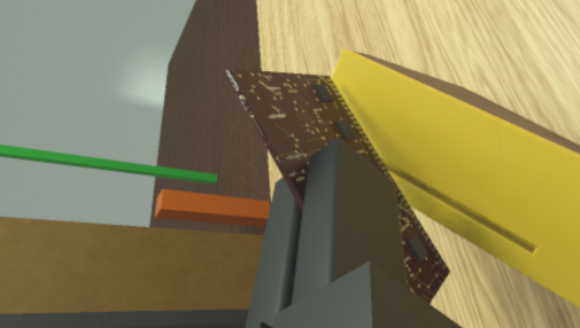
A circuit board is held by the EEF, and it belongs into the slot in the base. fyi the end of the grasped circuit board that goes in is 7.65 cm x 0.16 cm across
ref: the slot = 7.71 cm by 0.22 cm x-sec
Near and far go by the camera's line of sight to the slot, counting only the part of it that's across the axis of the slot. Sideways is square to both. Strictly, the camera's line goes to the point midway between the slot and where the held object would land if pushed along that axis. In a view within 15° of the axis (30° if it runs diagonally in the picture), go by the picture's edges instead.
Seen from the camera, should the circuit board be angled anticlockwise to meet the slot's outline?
Yes

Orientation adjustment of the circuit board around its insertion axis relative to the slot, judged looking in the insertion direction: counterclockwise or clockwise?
counterclockwise

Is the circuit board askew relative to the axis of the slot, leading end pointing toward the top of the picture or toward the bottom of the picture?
Up

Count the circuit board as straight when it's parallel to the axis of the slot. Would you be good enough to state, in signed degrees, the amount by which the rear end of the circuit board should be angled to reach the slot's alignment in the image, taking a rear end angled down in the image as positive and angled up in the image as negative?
-2.2°

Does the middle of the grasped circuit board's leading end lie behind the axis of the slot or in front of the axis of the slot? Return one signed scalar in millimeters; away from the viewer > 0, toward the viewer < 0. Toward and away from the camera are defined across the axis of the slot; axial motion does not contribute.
8.0

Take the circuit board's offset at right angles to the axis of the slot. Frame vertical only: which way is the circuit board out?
Toward the top

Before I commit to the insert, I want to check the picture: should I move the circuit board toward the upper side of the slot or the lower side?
Move it toward the lower side in the picture.

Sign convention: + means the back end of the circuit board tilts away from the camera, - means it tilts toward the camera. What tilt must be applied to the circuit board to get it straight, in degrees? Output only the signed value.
+1.7

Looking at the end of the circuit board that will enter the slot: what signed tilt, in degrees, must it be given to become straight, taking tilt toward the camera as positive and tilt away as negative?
1.7°
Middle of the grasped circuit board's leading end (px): (384, 168)
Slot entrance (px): (420, 186)
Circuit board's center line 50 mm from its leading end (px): (306, 201)
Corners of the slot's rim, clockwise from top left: (333, 133), (532, 245), (528, 252), (331, 138)
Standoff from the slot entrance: 4.0 mm
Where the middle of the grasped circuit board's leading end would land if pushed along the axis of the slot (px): (389, 167)
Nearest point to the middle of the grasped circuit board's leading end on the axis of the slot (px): (416, 188)
